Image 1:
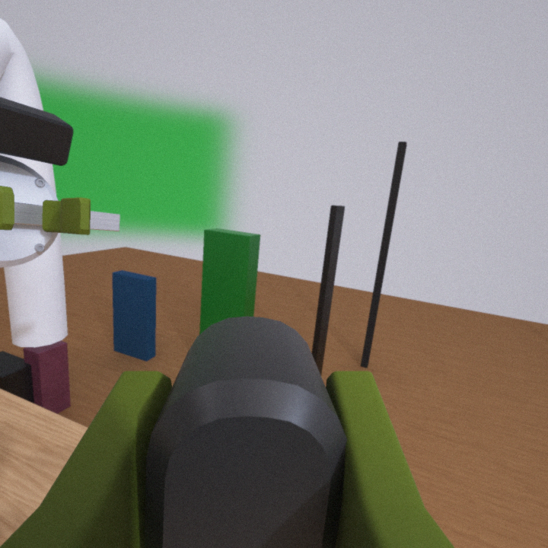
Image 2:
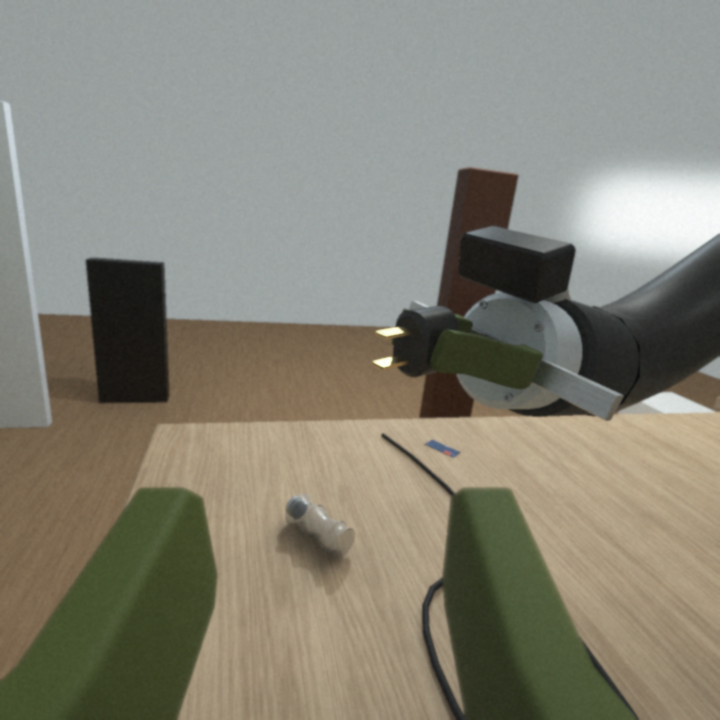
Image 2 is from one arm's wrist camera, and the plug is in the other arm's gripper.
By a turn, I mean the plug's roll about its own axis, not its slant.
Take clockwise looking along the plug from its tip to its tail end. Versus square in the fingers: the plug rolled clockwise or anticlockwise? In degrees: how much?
5.3 degrees anticlockwise

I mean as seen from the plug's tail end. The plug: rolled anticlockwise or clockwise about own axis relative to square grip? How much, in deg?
5.3 degrees clockwise

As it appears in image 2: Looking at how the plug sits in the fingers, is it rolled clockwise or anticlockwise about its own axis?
anticlockwise

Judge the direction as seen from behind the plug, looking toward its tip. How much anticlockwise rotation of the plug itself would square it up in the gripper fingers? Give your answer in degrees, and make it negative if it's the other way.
5.3
